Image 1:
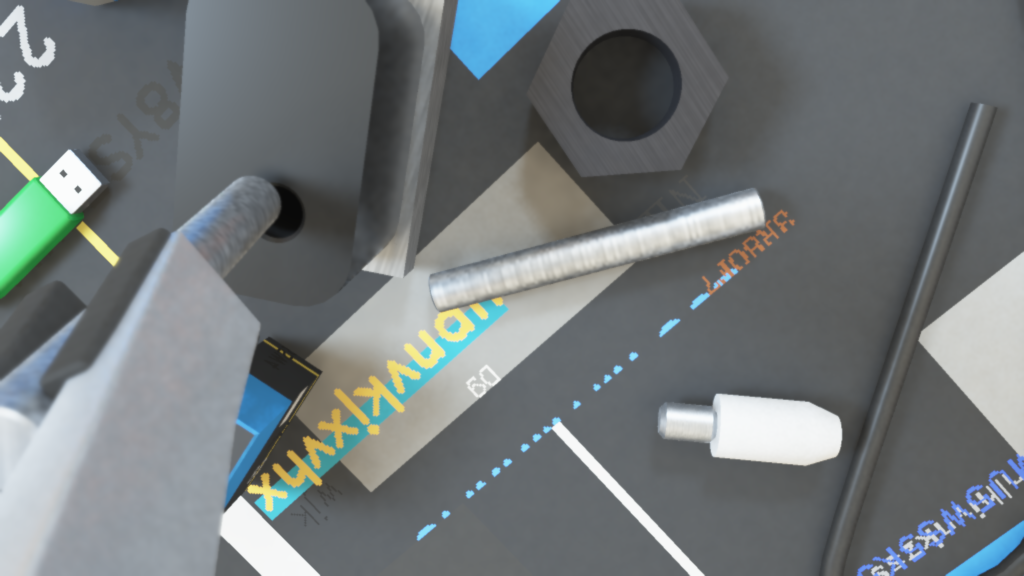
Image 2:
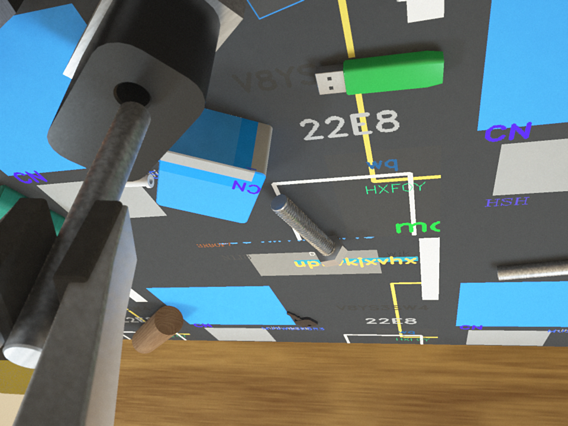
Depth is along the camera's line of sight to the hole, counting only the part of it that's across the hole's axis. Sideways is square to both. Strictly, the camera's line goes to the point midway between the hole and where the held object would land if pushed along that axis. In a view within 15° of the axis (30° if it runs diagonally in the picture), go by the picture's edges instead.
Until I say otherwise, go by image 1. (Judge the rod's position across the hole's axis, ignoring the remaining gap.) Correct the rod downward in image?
Yes
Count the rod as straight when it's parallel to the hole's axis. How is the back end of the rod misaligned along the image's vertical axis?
Tilted down
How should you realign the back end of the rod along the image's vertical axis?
Tilt it up
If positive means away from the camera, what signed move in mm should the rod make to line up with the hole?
-0.8 mm
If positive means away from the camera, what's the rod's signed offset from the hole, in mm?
+0.8 mm
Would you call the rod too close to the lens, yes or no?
No
